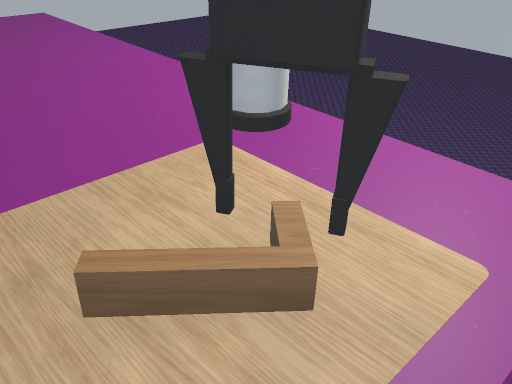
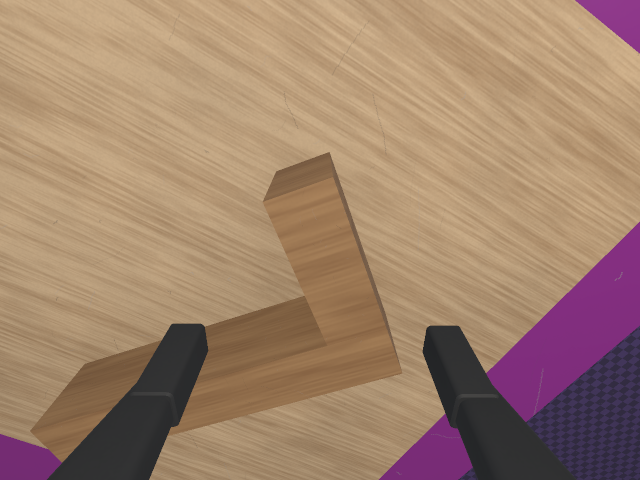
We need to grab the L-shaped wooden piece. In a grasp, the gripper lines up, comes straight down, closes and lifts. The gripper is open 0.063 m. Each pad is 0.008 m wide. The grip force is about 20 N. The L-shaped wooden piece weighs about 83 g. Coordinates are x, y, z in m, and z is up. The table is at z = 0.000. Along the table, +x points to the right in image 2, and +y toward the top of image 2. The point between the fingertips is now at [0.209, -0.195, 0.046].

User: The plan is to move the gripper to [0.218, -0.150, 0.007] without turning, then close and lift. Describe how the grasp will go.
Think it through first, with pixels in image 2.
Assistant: Open fingertips: [248, 153] and [434, 155]
Their height above the table: 0.007 m
Way in: clear.
The fingers overlap it by 0.028 m from their tips.
They meet a corner or a slope.
That's too steep for friction to hold.
Answer: It slips out as the fingers close.

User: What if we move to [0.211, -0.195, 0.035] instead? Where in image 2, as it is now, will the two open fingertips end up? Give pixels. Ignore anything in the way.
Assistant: [221, 314] and [418, 315]

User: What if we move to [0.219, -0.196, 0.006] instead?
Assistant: [260, 271] and [419, 272]
